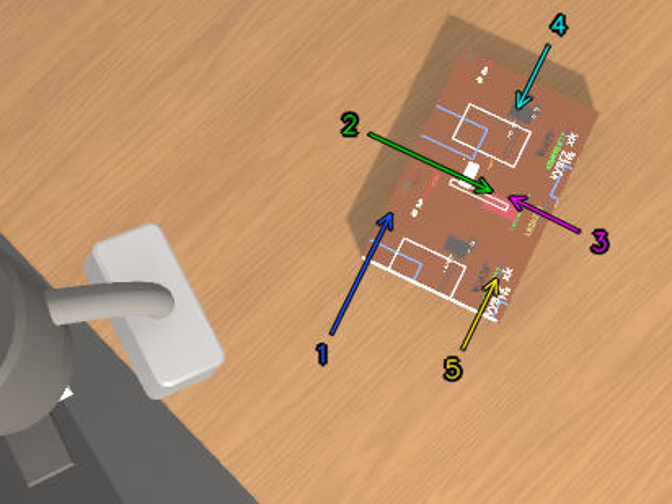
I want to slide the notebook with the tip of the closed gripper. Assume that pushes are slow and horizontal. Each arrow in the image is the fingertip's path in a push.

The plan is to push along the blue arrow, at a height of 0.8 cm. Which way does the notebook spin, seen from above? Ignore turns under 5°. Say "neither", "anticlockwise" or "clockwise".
clockwise
